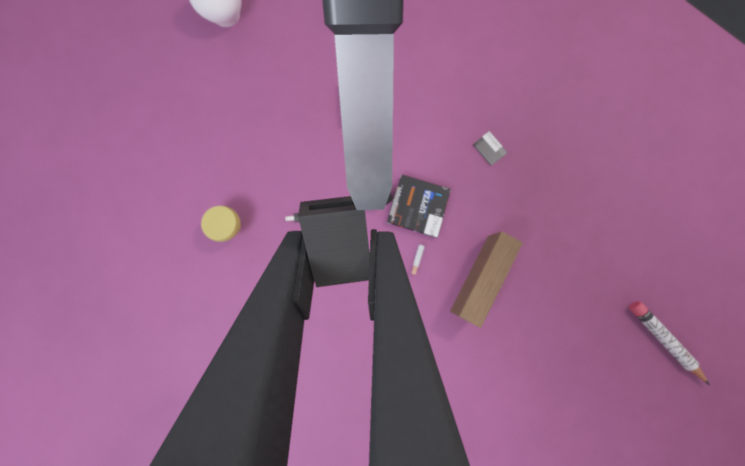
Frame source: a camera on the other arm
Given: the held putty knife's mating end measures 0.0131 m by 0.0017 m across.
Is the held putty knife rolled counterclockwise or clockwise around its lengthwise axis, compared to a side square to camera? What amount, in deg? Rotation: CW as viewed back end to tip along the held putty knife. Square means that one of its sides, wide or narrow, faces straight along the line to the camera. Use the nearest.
clockwise, 2°
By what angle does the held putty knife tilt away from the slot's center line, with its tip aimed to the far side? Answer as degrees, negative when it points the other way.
0
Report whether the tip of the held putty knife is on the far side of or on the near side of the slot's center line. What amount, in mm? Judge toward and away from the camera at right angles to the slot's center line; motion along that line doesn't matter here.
near side, 6.1 mm
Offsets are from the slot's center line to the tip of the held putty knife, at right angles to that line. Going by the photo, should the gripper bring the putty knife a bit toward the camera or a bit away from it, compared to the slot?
A bit away from the camera, 6.1 mm.
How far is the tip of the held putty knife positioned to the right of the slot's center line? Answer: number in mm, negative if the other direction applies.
11.8
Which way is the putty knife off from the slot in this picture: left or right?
right
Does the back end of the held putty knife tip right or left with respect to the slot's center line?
right
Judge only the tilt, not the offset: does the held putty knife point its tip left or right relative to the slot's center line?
left
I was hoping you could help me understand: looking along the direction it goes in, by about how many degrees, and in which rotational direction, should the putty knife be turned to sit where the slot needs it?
7° counterclockwise
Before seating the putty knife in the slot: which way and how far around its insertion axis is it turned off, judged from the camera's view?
clockwise 7°
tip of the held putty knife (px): [370, 209]
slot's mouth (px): [331, 205]
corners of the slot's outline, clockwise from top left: [309, 205], [353, 200], [354, 204], [308, 210]
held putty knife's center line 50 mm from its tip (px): [363, 11]
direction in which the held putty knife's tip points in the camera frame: [0.01, 0.81, 0.58]
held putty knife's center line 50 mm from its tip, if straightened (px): [351, 12]
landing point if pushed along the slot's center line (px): [370, 210]
